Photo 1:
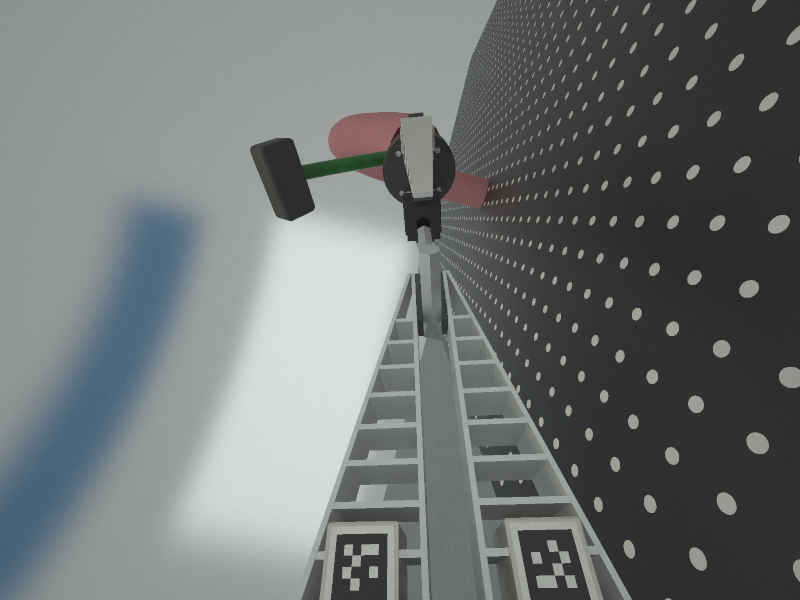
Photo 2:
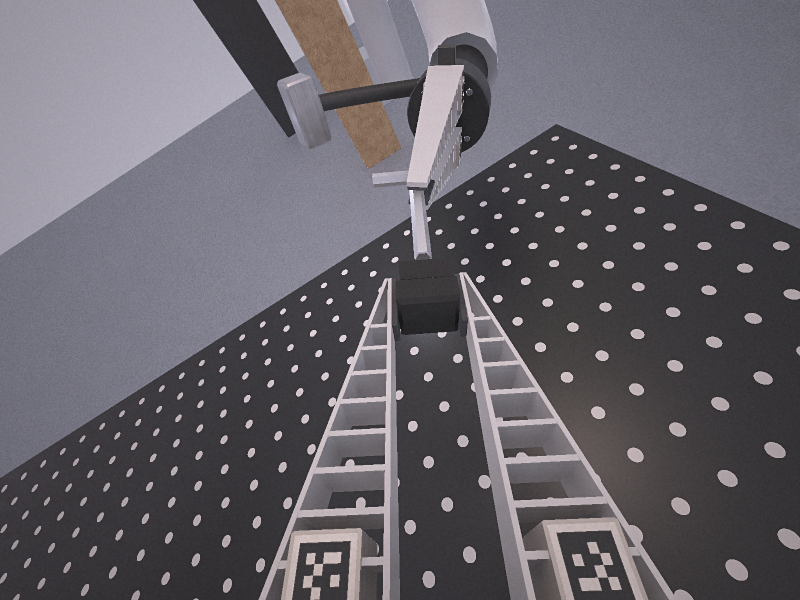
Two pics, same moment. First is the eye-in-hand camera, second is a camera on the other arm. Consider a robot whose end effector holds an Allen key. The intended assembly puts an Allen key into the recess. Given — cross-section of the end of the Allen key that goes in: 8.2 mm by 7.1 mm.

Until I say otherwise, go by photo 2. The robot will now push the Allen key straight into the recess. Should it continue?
Yes. It's lined up and straight, so guide it straight in.
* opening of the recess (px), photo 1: (423, 223)
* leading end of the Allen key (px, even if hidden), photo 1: (424, 231)
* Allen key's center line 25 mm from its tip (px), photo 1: (426, 251)
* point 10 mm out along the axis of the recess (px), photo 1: (423, 230)
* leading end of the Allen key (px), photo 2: (423, 258)
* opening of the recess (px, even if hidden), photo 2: (424, 276)
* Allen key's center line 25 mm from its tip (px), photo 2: (419, 225)
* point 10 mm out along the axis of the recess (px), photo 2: (423, 260)
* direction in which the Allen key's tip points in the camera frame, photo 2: [0.02, 0.74, -0.67]
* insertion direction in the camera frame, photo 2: [0.02, 0.74, -0.67]
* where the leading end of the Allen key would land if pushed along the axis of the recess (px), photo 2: (424, 276)
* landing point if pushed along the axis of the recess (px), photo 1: (423, 223)
